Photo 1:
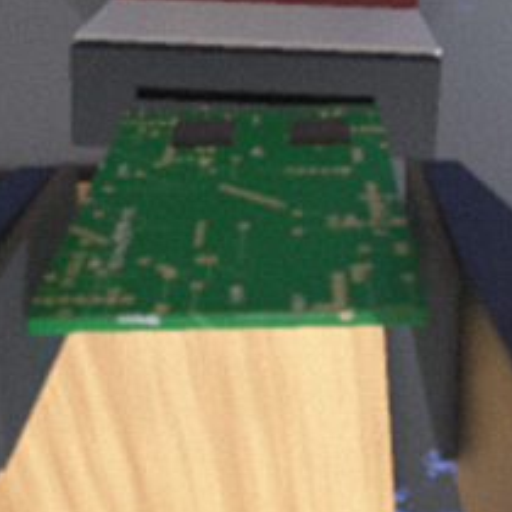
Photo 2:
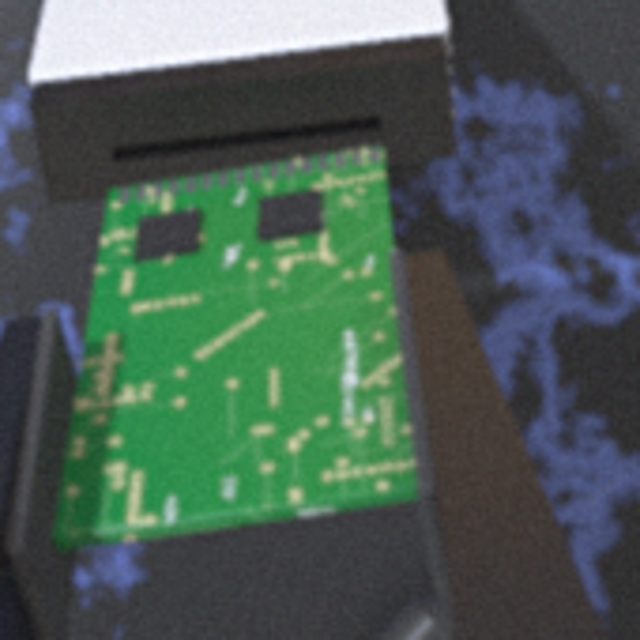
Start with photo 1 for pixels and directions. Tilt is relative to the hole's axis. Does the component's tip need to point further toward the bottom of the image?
Yes

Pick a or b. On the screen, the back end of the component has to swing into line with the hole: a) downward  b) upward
b

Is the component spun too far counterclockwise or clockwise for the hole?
Counterclockwise

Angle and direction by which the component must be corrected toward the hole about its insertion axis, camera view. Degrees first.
3° clockwise

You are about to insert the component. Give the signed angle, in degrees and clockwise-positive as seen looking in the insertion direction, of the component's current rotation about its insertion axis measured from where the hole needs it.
-3°
